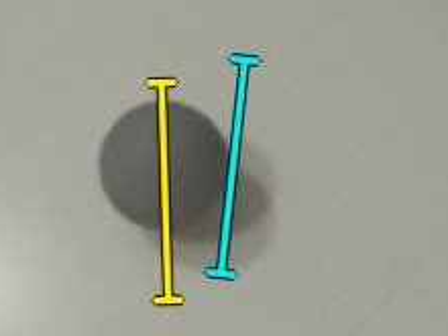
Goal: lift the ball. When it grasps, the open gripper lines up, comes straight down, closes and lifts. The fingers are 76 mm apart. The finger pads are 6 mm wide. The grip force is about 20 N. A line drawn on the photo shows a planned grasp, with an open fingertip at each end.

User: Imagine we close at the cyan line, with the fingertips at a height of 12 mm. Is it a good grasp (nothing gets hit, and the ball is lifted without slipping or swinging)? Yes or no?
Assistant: No
